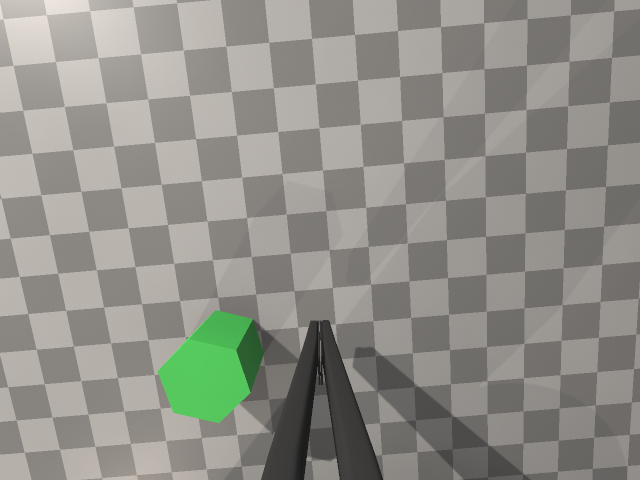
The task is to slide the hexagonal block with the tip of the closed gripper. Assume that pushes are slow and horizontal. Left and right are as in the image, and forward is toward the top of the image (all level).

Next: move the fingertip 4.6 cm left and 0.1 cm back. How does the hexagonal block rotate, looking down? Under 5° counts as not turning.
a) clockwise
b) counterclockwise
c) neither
b

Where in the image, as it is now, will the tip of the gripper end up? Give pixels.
(231, 334)

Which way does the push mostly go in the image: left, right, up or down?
left

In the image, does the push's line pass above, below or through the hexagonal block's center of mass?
Above it

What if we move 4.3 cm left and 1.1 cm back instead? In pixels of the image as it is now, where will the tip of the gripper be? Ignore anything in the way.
(237, 352)

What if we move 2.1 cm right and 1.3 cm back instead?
(360, 355)

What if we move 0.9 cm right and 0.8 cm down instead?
(335, 326)

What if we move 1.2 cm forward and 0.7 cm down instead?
(319, 305)

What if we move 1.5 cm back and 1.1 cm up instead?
(320, 372)

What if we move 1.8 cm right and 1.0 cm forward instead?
(355, 313)
